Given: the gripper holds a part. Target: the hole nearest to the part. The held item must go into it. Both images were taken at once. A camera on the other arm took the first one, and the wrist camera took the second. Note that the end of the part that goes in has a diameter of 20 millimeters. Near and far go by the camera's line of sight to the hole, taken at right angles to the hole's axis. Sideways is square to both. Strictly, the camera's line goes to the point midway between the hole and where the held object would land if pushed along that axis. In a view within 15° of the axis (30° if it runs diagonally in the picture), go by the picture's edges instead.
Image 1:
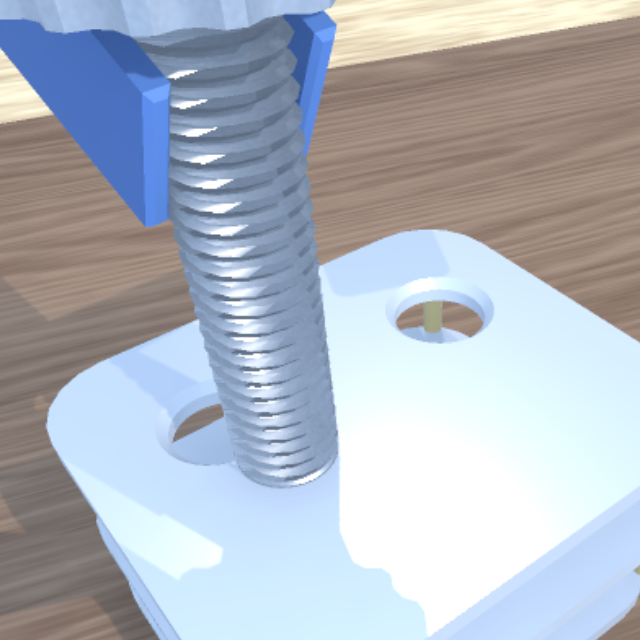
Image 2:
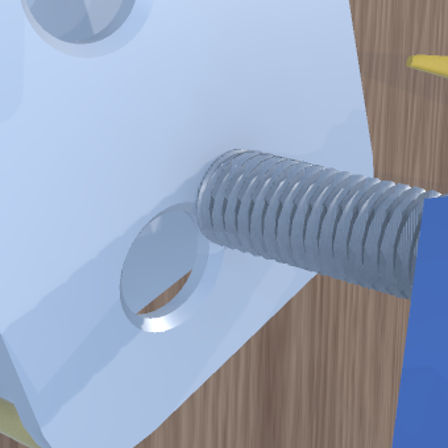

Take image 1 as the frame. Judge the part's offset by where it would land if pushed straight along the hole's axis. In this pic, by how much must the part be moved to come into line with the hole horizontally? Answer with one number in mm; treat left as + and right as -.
+11 mm

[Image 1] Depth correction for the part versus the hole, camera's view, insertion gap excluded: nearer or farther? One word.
farther

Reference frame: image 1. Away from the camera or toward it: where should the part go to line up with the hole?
Away from it

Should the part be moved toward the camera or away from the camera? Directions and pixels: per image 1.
away from the camera
